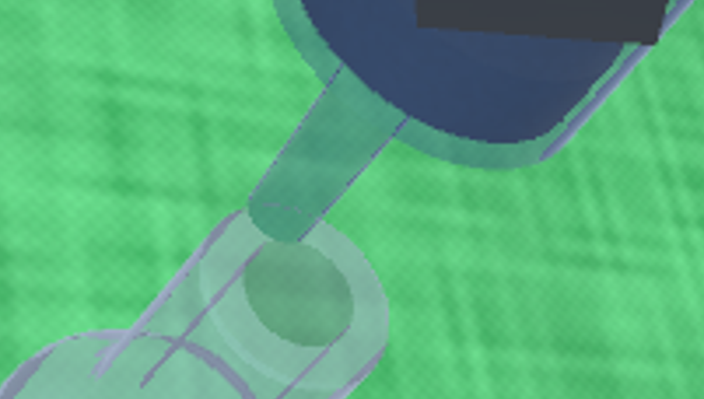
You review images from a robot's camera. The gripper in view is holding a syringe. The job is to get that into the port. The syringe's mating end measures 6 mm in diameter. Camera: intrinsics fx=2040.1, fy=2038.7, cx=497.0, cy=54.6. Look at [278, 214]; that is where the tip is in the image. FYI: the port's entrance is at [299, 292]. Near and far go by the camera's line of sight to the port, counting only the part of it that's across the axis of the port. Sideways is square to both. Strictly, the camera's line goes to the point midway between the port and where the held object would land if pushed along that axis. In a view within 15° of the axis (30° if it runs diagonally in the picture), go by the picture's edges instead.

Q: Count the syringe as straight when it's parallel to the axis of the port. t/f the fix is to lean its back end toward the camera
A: true
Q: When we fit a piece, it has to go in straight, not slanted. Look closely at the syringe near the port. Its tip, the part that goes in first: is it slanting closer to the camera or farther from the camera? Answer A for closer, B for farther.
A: A
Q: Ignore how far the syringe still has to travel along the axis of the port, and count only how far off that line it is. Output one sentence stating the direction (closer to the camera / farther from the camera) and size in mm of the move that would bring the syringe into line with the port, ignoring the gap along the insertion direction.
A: Move it 1.1 mm closer to the camera.
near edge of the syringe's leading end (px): [262, 232]
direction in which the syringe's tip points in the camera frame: [-0.52, 0.63, 0.58]
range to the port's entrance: 14.3 cm
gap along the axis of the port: 0.33 cm
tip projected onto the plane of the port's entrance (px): [257, 239]
